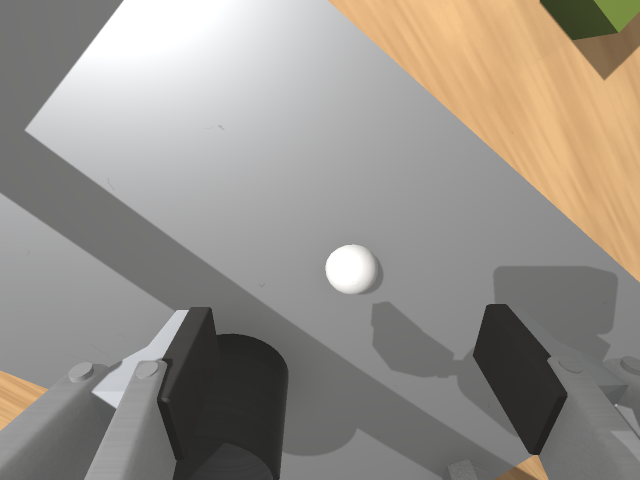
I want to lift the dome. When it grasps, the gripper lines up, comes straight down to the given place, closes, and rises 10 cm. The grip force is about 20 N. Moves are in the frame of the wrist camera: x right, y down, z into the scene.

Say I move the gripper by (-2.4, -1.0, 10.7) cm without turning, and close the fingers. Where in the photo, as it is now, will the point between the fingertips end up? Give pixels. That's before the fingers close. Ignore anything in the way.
(296, 269)

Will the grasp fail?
Yes.

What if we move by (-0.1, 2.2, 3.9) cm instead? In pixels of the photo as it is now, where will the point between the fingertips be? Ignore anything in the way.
(337, 356)

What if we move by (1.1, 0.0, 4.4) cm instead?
(364, 304)

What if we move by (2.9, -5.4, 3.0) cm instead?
(413, 180)
